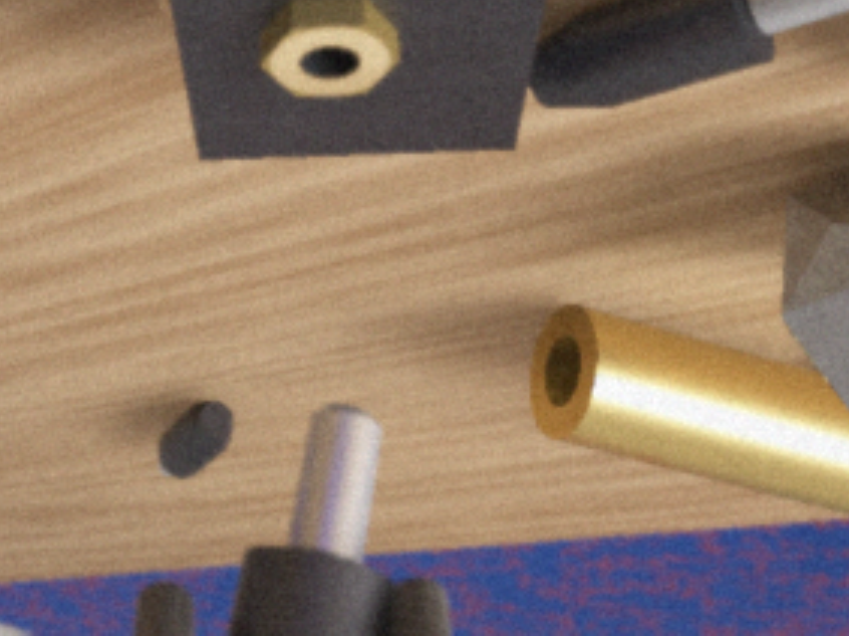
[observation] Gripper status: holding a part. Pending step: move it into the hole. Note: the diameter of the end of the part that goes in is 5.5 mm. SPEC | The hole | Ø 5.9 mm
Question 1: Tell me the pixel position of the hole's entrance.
(329, 62)
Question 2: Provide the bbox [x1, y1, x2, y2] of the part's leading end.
[322, 403, 372, 423]
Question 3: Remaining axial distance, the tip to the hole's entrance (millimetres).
31.4 mm
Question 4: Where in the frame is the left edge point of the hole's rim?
(298, 64)
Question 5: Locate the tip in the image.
(347, 413)
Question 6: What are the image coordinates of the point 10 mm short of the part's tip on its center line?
(323, 556)
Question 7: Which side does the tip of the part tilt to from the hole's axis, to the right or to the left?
right
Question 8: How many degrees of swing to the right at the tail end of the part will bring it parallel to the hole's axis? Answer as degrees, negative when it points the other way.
13.0
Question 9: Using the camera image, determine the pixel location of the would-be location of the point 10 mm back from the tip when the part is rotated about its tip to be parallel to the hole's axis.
(355, 559)
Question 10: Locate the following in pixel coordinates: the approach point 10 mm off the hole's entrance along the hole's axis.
(335, 159)
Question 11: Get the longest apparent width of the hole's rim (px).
63 px
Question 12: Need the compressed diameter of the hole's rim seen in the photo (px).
35 px
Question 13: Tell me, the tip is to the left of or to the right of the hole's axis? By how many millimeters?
left, 0.1 mm
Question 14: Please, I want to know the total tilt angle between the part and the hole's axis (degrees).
13.0 degrees
